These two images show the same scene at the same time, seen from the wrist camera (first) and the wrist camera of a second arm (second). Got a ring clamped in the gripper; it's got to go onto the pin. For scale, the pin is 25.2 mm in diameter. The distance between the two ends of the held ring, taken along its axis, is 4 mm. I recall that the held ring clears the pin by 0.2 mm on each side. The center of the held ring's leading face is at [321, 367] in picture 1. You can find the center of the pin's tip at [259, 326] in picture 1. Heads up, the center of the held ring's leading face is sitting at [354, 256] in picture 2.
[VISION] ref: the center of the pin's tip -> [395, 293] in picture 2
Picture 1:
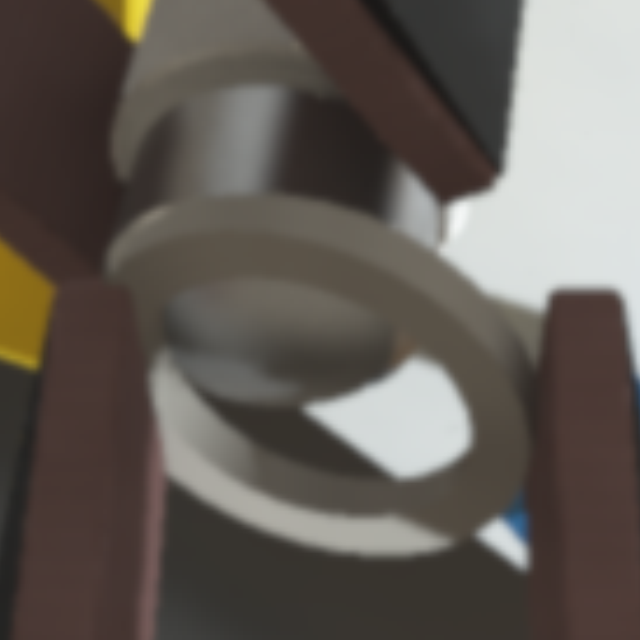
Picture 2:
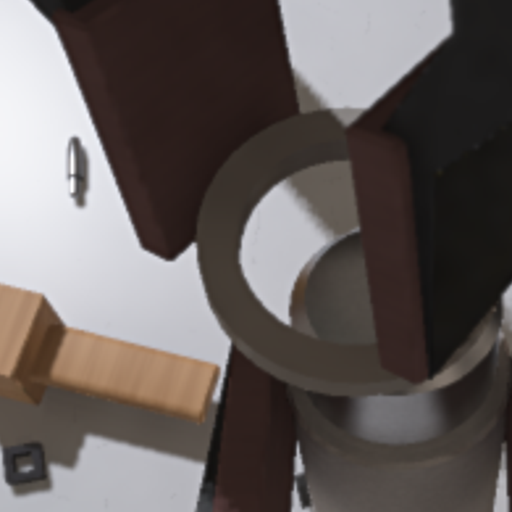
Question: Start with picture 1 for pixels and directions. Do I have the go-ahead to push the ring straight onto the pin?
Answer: No. Swing the ring's tail end 10.9° right and 4.1° away from the camera, pivoting on its leading end. Move the ring 0.52 cm left and 0.13 cm away from the camera. Then slide it straight on.
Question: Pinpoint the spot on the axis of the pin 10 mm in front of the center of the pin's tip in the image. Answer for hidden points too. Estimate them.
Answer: [237, 433]
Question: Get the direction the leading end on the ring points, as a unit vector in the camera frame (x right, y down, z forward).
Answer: [0.28, -0.73, 0.62]
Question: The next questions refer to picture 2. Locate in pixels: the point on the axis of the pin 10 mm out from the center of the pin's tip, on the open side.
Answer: [393, 236]
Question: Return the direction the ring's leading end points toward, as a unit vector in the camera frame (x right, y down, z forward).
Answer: [-0.09, 0.36, 0.93]
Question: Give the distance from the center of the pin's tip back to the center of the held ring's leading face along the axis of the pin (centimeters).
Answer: 0.36 cm
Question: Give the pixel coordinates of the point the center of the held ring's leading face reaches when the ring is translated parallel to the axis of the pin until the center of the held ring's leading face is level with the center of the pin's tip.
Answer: [355, 275]
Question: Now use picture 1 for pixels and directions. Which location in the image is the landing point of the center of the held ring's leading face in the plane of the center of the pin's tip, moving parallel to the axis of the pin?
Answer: [328, 330]
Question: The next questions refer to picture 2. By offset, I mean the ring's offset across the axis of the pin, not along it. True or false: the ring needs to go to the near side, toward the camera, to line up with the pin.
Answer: True
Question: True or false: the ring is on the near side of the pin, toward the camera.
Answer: False
